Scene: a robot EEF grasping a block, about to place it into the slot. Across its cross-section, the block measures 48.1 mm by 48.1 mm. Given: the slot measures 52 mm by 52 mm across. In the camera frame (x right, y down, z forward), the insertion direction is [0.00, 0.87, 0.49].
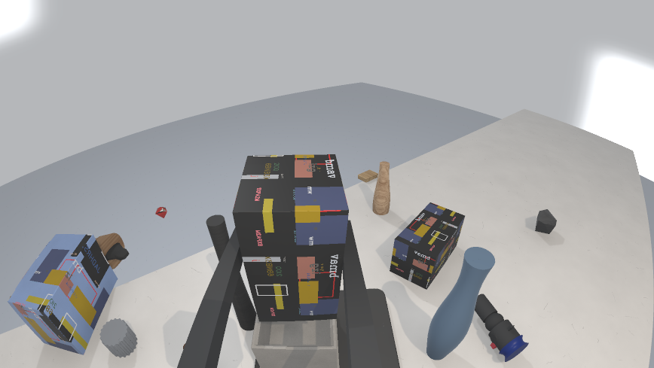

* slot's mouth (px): [295, 315]
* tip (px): [296, 290]
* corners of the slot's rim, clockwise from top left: [265, 289], [328, 288], [330, 343], [256, 343]
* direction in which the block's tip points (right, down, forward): [-0.06, 0.83, 0.55]
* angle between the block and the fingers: 87.0°
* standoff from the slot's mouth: 32 mm
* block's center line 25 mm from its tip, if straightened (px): [292, 264]
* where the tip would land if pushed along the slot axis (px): [300, 316]
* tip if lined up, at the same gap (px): [290, 288]
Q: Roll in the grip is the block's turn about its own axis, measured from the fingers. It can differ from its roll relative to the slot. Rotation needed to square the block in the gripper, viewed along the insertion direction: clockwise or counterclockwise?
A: Clockwise
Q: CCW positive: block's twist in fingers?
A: +5.0°
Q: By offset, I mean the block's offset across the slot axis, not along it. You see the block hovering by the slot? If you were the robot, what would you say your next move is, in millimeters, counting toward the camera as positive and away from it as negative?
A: -2 mm
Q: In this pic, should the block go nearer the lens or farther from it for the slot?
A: Farther
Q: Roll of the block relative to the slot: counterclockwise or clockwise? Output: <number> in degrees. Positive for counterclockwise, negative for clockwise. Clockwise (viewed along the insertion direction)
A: 4.3
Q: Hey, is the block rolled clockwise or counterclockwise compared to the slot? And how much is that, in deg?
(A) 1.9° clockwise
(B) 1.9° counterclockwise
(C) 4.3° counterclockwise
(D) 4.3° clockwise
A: C
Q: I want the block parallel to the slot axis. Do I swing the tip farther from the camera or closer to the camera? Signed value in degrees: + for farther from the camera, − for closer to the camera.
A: -4.8
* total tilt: 5.4°
